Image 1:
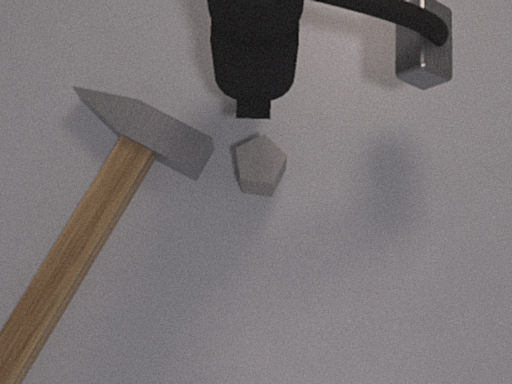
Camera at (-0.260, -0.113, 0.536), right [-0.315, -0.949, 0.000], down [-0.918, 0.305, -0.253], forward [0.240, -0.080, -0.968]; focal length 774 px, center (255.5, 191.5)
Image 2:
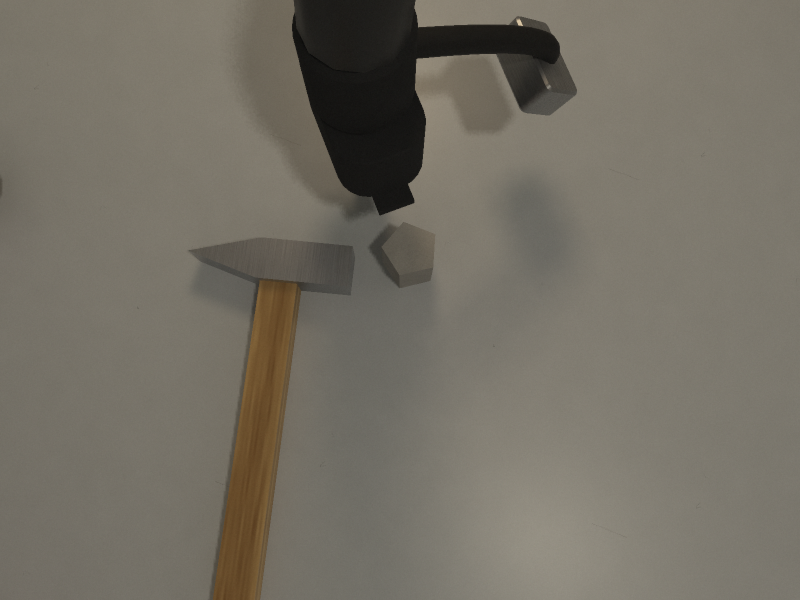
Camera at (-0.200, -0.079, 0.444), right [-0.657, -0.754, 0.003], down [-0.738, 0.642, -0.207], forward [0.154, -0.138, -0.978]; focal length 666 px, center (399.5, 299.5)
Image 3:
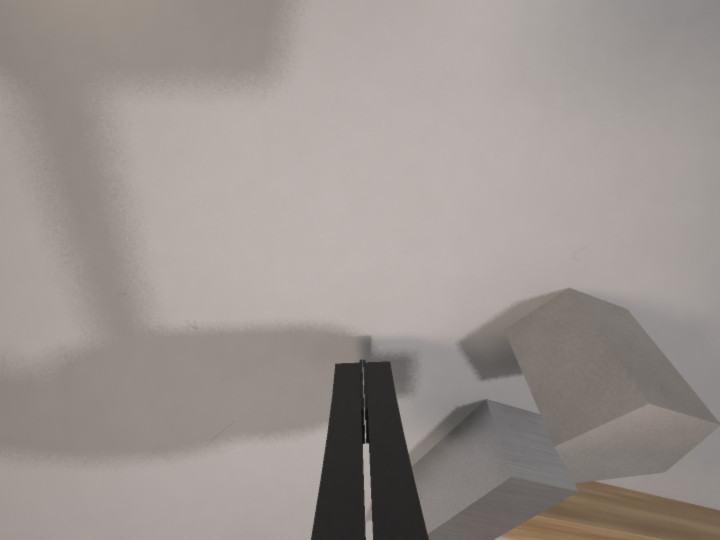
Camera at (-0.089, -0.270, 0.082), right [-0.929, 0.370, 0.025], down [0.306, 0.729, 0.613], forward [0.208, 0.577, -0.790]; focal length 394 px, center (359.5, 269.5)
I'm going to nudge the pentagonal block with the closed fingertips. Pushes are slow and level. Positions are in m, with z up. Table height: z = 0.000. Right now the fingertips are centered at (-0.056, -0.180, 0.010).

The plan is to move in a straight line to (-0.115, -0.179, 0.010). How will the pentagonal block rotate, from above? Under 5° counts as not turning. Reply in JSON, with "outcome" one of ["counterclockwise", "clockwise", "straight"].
{"outcome": "clockwise"}

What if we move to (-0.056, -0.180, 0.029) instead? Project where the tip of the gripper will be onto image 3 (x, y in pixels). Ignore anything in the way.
(365, 439)

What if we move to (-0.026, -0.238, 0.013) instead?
(142, 271)

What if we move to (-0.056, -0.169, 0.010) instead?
(375, 397)

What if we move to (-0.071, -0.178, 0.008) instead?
(412, 363)
